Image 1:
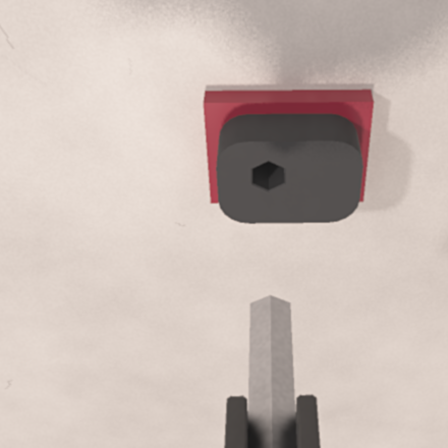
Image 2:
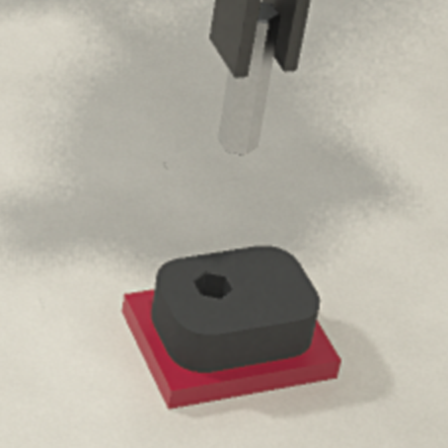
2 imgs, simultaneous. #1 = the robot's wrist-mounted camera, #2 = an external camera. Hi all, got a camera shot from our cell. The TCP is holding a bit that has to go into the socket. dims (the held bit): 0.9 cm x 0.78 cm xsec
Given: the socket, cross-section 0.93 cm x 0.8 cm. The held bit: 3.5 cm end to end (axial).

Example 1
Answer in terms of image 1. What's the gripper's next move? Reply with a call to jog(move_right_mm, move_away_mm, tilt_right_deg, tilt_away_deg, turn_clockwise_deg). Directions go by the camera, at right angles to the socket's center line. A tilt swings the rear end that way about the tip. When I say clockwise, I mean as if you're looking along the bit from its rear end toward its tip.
jog(0.0, 0.0, 0, 1, 0)
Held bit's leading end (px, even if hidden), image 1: (270, 308)
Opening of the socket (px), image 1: (268, 176)
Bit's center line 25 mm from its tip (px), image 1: (271, 426)
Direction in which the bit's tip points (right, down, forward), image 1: [-0.02, -0.58, 0.82]
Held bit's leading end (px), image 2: (237, 144)
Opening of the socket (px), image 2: (213, 284)
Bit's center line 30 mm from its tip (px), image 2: (256, 31)
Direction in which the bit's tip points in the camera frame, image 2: [-0.07, 0.81, 0.58]
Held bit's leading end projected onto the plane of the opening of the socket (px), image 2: (213, 284)
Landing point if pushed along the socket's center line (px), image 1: (268, 176)
